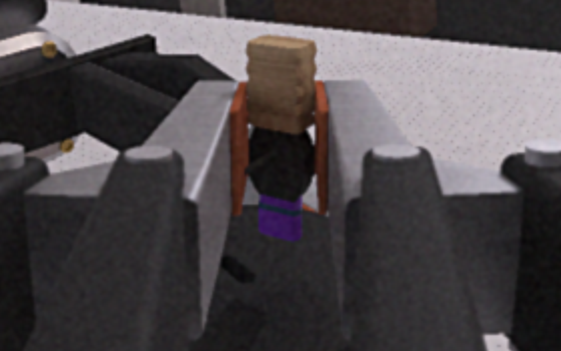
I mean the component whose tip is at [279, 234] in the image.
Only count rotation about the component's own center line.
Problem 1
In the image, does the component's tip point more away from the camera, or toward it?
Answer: Away
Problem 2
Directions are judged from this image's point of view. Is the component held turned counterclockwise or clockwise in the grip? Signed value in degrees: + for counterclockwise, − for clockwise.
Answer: -29
